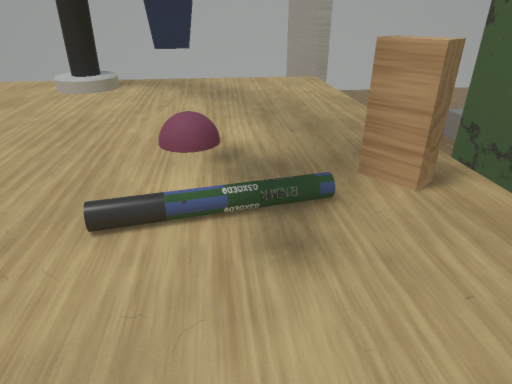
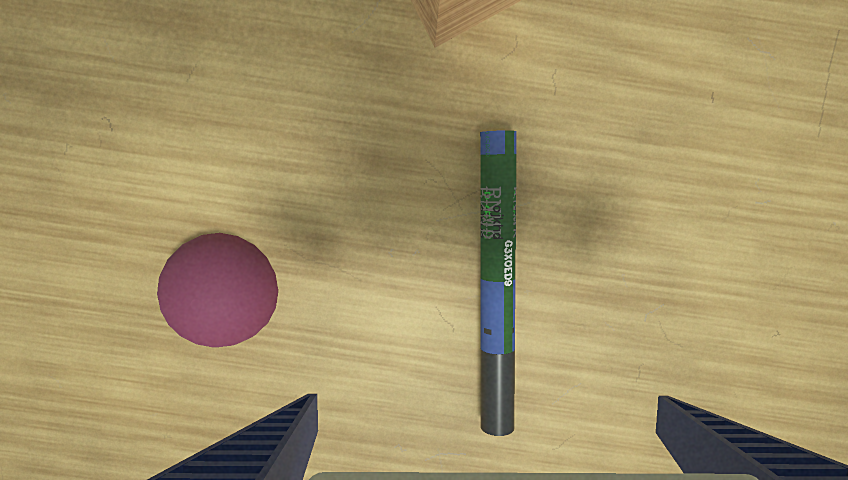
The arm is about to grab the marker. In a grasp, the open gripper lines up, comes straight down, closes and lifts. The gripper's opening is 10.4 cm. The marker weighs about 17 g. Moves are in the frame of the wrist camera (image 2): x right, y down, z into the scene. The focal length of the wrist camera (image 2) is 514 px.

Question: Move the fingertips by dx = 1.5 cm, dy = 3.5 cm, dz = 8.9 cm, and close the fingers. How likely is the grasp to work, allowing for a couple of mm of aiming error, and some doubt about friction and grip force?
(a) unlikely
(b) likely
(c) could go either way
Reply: c

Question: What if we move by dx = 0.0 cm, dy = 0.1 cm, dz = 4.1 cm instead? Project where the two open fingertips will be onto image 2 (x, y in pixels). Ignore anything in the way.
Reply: (339, 378) and (608, 379)

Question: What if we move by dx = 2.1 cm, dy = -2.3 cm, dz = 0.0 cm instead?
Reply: (387, 337) and (726, 339)

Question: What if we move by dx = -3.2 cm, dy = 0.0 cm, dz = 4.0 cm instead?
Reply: (255, 377) and (525, 378)

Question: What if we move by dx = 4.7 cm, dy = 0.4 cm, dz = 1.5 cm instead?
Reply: (467, 408) and (776, 410)

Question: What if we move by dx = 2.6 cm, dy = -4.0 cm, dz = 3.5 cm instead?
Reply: (407, 272) and (685, 274)

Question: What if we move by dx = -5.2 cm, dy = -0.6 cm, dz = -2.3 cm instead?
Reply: (99, 420) and (497, 422)

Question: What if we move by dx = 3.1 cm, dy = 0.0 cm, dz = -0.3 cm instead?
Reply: (418, 415) and (763, 417)

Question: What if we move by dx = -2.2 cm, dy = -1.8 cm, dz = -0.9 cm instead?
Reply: (235, 358) and (594, 360)
